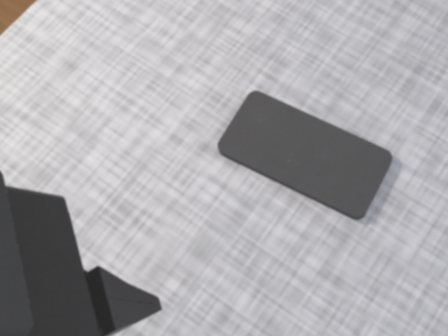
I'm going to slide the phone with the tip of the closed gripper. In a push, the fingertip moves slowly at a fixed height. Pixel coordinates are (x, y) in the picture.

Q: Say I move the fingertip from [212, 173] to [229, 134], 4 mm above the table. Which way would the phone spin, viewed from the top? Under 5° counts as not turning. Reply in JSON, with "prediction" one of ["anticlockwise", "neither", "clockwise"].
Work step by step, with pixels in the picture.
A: In the picture, it goes mostly up.
The center of mass is at [304, 153].
The push's line passes left of the center of mass.
Pushing up, left of the center of mass, turns it clockwise.
Answer: {"prediction": "clockwise"}
